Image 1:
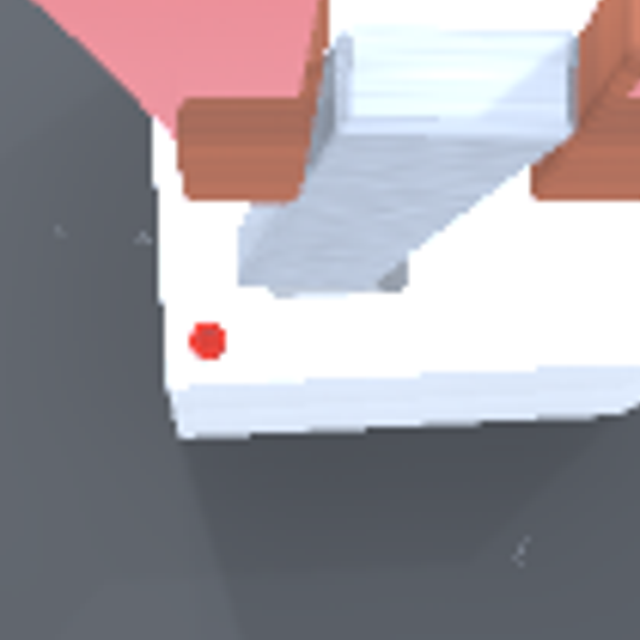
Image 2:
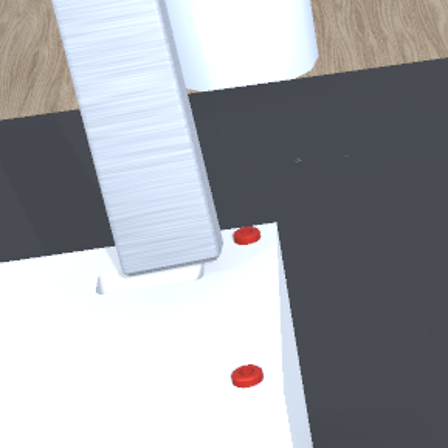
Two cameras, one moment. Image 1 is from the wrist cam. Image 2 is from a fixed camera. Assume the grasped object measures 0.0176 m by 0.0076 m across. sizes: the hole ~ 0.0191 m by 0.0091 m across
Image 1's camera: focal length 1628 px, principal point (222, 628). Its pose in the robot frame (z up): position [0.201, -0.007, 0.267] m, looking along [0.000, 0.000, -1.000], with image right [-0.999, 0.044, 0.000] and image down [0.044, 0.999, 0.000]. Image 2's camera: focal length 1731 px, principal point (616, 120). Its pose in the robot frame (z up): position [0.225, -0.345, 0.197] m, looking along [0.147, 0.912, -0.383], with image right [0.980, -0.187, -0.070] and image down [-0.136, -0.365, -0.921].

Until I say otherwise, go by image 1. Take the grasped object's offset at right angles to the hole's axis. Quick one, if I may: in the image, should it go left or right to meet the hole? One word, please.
right
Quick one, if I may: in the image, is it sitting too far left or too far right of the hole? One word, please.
left
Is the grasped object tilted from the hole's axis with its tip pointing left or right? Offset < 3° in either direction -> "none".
left
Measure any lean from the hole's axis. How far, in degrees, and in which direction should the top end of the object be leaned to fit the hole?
4° to the left
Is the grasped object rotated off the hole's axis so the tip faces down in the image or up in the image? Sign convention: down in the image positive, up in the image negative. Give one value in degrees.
-5
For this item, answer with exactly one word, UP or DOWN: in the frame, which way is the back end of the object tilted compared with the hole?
DOWN
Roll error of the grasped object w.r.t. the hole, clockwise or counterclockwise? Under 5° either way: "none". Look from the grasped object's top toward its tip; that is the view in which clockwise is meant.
none
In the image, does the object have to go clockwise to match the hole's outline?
No.
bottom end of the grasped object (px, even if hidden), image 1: (303, 258)
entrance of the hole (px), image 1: (338, 259)
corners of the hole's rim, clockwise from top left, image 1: (262, 228), (409, 220), (413, 290), (266, 298)
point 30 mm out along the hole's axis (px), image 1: (357, 198)
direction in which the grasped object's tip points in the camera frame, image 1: [-0.07, -0.09, 0.99]
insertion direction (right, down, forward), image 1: [0.00, 0.00, 1.00]
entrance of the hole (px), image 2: (150, 276)
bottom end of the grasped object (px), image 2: (174, 262)
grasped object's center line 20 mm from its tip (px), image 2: (149, 159)
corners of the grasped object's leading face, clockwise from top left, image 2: (134, 265), (218, 249), (216, 260), (129, 276)
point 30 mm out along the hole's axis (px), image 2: (120, 123)
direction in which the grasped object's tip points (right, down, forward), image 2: [0.15, 0.94, 0.31]
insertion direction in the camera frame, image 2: [0.07, 0.92, 0.38]
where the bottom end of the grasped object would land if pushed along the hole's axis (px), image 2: (176, 272)
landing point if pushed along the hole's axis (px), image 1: (302, 261)
